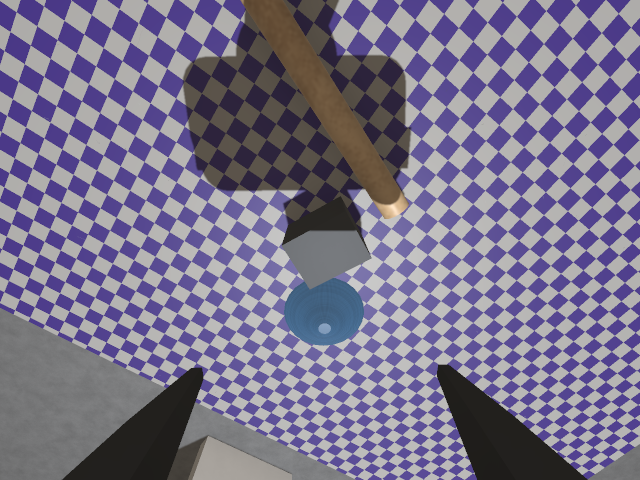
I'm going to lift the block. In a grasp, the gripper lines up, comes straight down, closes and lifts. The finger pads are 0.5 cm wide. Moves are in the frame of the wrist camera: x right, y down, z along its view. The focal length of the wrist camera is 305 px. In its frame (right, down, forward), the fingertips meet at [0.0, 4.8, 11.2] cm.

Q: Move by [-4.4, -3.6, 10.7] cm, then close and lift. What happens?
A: A finger hits the block on the way in.
